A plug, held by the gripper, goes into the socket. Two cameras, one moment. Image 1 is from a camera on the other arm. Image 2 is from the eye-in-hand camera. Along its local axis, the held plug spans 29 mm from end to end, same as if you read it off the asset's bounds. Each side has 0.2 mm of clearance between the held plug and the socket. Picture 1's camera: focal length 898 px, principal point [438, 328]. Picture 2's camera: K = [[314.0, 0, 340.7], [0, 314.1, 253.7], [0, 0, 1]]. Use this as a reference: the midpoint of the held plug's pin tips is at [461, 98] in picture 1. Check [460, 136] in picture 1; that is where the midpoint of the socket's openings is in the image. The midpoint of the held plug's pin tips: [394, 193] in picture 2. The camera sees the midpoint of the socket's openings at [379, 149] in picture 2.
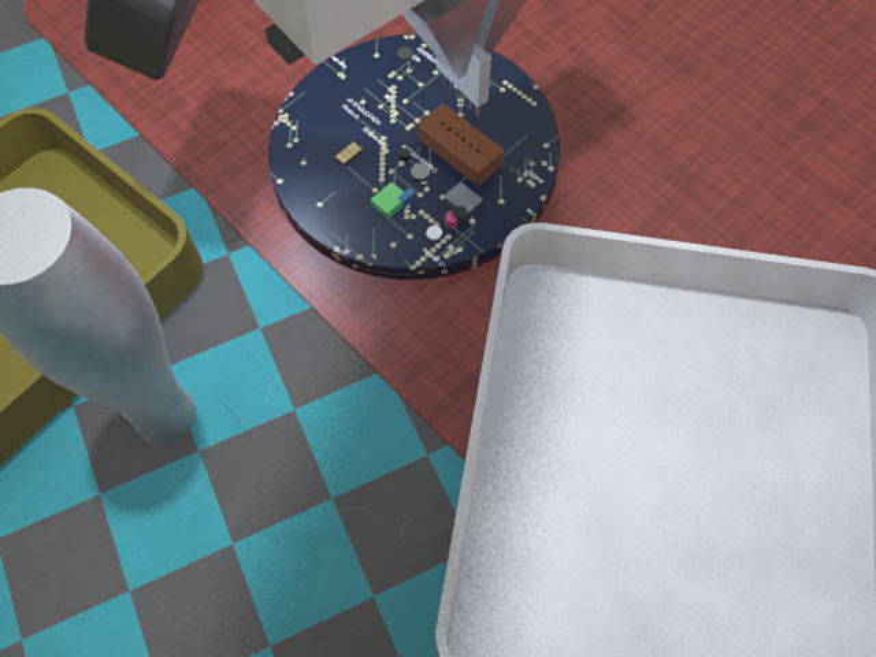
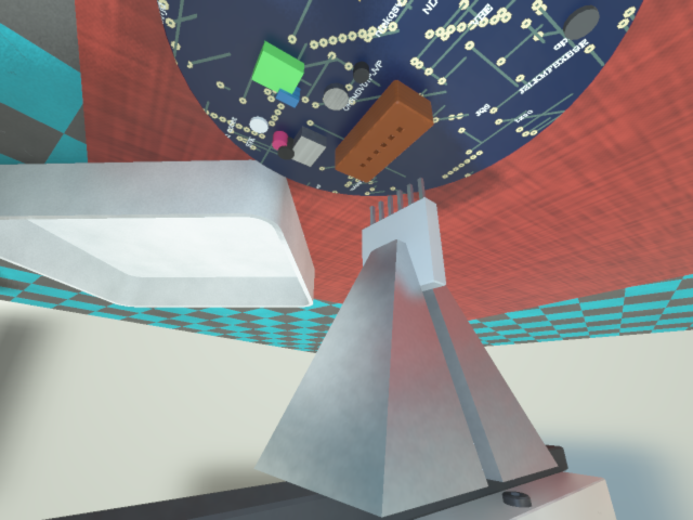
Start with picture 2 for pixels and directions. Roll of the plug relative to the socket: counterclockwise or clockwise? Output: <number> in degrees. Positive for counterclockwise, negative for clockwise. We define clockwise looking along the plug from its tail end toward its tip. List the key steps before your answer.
Across its tip, its midline runs from [371, 207] to [422, 178]
Matched to the socket, that would run from [374, 208] to [419, 176]
So it's rolled about 7° clockwise
Final answer: -7
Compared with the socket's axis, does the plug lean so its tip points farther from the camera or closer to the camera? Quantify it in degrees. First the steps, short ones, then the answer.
Tip at [394, 193]
10 mm back along its center line: [396, 225]
If it were straight, that would be at [396, 225]
The difference has a component of 0.5 px farther from the camera
At about 1.89 px/mm, that's 0.5 / 1.89 = 0.3 mm
Its tail end leans asin(0.3 / 10) = 2° that way, so its tip points closer to the camera
Final answer: 2° closer
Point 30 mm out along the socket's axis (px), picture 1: [460, 79]
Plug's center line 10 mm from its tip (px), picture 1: [462, 79]
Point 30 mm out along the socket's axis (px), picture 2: [384, 238]
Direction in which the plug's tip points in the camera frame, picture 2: [0.01, -0.92, 0.40]
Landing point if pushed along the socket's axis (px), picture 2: [391, 148]
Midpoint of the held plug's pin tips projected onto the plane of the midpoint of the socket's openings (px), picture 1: [461, 129]
